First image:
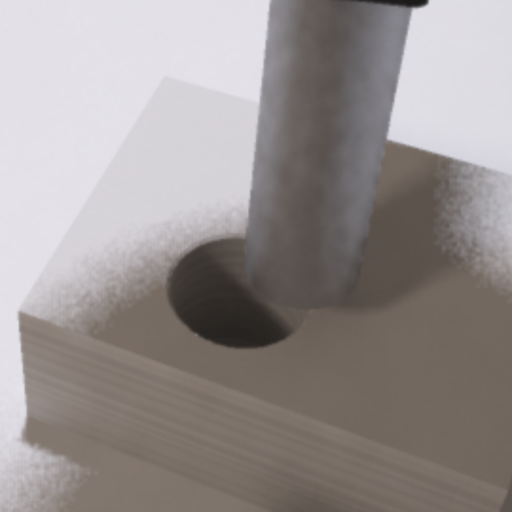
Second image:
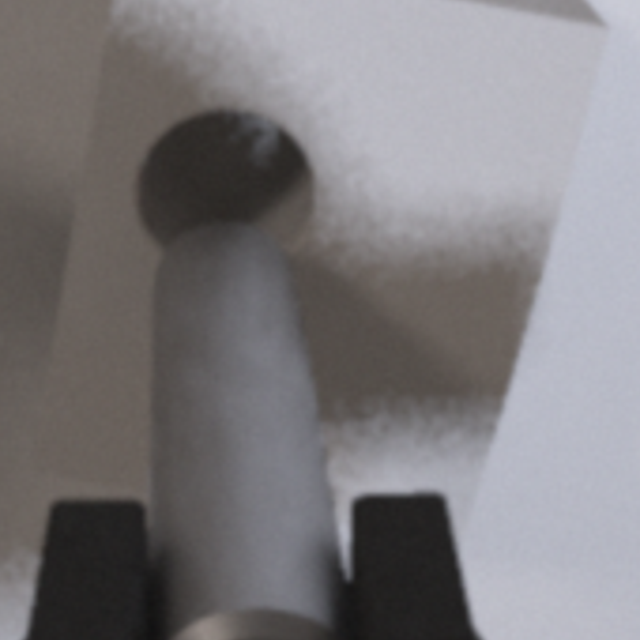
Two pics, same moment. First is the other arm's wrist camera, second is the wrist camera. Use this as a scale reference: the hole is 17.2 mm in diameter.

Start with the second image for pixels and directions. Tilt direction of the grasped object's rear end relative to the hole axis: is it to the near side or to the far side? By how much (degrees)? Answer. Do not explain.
Near side, 1 deg
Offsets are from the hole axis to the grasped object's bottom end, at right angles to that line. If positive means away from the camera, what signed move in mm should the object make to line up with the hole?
-6.8 mm
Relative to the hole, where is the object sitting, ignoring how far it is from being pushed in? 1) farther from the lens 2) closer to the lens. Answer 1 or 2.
1
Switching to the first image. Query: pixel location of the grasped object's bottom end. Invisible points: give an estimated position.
[300, 272]
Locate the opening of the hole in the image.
[240, 288]
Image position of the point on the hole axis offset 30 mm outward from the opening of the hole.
[260, 108]
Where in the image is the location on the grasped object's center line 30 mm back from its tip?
[329, 75]
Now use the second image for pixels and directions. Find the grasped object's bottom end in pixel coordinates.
[224, 281]
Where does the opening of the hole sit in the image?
[226, 195]
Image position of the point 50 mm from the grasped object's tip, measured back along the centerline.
[246, 584]
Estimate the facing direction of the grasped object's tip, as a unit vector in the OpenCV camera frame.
[0.01, -0.27, 0.96]
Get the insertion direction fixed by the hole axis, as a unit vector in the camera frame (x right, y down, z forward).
[0.04, -0.28, 0.96]
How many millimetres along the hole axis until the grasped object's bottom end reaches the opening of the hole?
5.2 mm
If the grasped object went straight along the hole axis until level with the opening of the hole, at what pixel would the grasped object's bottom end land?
[224, 259]
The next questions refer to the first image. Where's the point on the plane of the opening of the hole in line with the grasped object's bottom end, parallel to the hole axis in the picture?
[295, 300]
